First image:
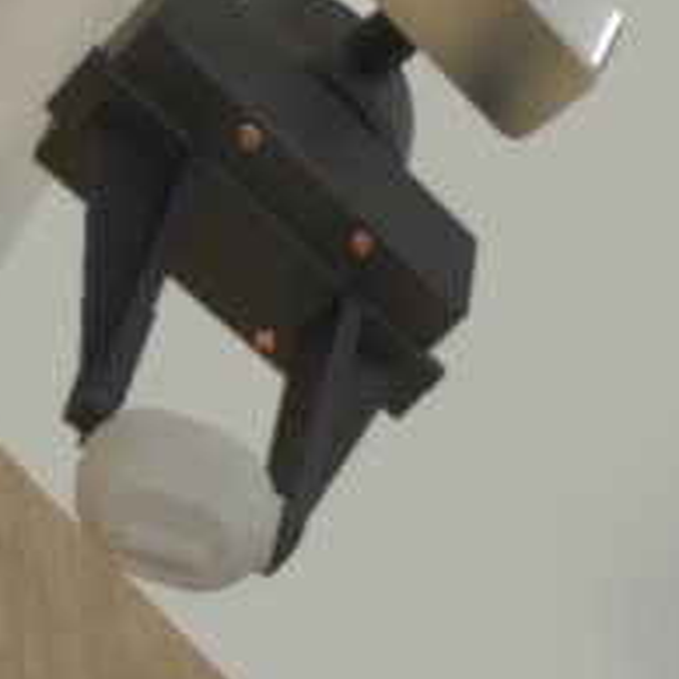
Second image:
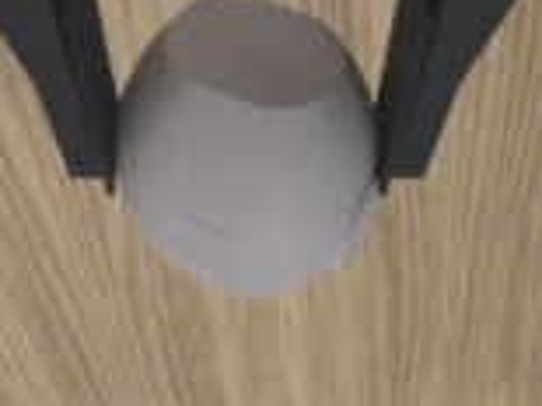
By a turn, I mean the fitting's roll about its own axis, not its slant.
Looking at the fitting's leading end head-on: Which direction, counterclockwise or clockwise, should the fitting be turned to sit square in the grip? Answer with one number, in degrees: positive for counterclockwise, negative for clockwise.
-25
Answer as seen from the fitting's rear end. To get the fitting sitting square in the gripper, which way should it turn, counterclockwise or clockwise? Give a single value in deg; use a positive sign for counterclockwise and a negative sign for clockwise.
25
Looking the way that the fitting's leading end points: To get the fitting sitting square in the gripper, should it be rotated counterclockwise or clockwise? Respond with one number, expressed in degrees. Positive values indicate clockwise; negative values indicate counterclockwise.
-25
